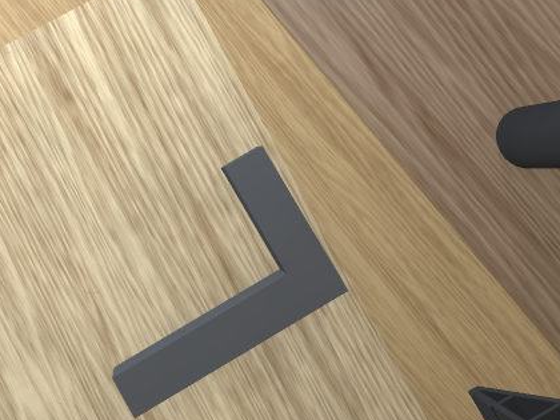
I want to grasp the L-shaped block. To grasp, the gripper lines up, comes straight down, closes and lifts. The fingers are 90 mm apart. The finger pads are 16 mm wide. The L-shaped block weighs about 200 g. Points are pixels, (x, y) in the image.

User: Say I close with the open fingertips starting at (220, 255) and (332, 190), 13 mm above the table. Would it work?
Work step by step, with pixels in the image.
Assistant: Way in: clear.
The fingers overlap it by 18 mm from their tips.
Width at the pads: 29 mm
Once gripped, the pads press on it head-on.
Weight: about 200 g
Center of mass: (242, 289), 53 mm horizontally from the middle of where it's gripped
The pads can hold that.
Answer: Yes
